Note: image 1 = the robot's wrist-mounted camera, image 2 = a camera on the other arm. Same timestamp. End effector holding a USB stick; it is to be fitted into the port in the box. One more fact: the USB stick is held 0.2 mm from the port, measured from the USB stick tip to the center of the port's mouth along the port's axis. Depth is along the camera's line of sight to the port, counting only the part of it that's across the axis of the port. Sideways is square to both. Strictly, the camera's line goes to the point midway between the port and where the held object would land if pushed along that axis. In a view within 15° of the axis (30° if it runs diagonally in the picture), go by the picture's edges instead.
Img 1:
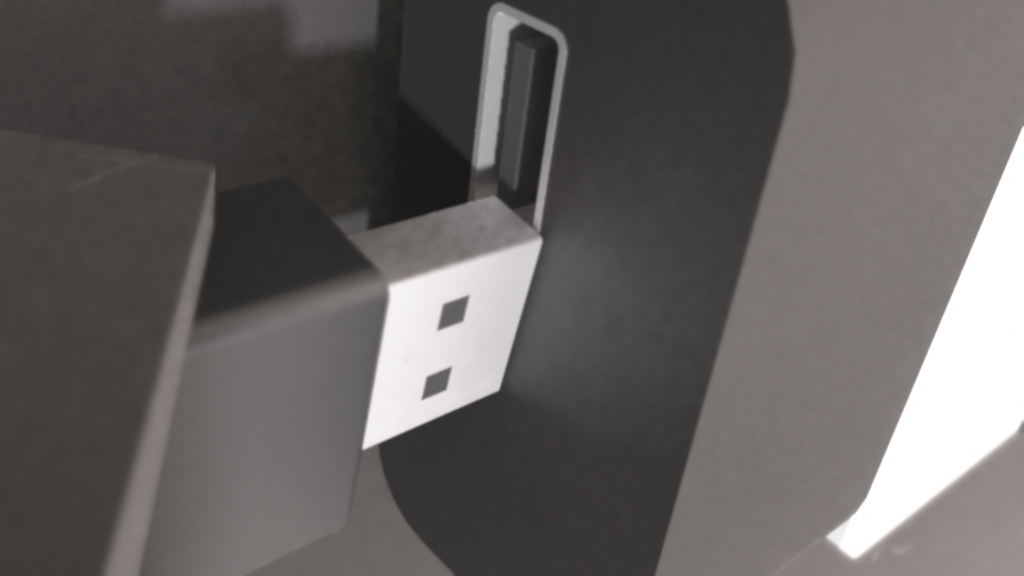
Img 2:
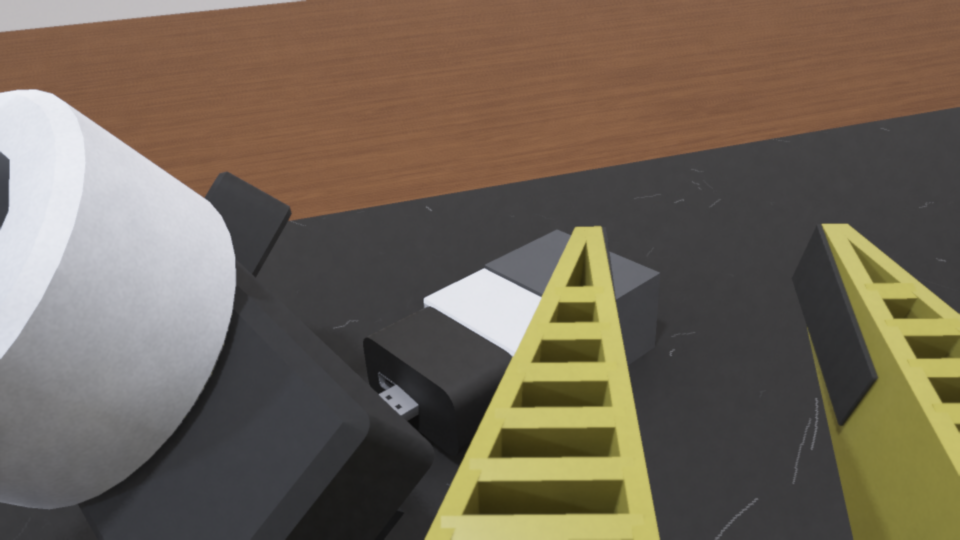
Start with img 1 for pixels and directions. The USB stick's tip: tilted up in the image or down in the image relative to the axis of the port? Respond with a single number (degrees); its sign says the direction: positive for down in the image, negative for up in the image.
0.1
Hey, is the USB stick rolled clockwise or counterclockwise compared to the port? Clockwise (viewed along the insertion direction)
clockwise
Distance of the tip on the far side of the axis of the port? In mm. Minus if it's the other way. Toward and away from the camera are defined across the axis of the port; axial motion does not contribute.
5.3
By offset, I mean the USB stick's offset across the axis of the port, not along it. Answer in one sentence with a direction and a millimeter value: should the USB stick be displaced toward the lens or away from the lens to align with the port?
It should be displaced 5.3 mm toward the lens.
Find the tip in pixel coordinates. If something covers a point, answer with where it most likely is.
[498, 296]
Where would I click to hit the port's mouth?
[512, 137]
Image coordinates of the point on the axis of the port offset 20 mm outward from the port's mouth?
[159, 223]
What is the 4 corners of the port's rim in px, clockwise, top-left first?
[495, 9], [561, 40], [529, 258], [472, 219]
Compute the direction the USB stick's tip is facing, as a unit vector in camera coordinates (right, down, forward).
[0.75, -0.27, 0.60]
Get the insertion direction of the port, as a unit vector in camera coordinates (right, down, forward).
[0.75, -0.27, 0.60]
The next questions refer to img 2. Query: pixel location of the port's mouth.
[390, 387]
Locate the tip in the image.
[407, 399]
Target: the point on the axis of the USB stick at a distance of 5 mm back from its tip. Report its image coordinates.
[395, 406]
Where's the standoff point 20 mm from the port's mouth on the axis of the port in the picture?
[340, 415]
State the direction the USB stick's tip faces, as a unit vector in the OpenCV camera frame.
[0.74, -0.36, 0.57]
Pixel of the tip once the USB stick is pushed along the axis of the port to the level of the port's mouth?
[408, 398]
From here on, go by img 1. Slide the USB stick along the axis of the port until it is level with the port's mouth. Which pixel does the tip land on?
[500, 295]
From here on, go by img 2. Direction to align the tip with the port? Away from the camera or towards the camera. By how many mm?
away, 7.7 mm
